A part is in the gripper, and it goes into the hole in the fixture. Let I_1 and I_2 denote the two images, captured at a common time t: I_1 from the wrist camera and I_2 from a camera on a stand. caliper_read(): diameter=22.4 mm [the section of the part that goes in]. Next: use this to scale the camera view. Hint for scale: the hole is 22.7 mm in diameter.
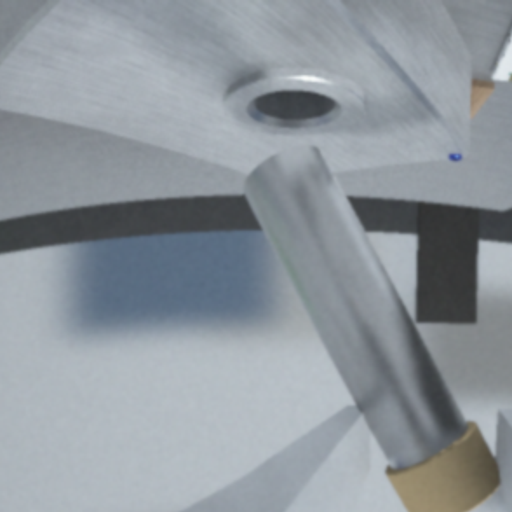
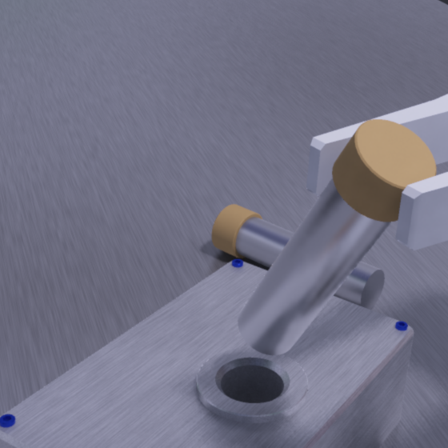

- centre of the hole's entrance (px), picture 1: (294, 110)
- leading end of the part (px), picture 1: (282, 171)
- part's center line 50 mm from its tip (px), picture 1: (370, 336)
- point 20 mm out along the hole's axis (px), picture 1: (288, 176)
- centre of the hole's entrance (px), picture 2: (252, 379)
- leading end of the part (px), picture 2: (267, 327)
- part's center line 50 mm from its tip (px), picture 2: (327, 246)
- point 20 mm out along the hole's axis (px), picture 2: (256, 332)
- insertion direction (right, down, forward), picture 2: [-0.11, 0.92, 0.39]
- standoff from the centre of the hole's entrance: 20.2 mm
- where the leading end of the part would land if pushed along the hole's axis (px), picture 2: (263, 374)
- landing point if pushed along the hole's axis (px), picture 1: (288, 103)
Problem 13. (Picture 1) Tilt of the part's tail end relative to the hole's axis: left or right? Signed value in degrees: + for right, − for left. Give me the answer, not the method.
+27
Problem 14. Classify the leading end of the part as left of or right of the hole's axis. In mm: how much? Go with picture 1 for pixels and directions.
left, 1.8 mm
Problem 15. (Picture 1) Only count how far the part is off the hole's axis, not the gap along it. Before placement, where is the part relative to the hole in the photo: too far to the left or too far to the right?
It's too far to the left.
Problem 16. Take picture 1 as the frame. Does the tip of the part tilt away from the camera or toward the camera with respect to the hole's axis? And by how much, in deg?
away, 11°
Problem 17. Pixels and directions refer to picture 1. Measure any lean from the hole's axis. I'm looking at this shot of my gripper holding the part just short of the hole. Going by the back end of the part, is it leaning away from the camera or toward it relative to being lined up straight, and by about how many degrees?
Toward the camera, 11°
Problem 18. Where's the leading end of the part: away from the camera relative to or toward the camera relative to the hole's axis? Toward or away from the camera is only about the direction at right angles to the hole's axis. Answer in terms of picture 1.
toward
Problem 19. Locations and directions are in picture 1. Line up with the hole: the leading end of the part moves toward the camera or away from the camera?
away
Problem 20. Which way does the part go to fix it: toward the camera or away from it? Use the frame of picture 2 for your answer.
Toward the camera, 3.5 mm.
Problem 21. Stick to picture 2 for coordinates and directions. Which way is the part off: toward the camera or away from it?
Away from the camera, 3.5 mm.
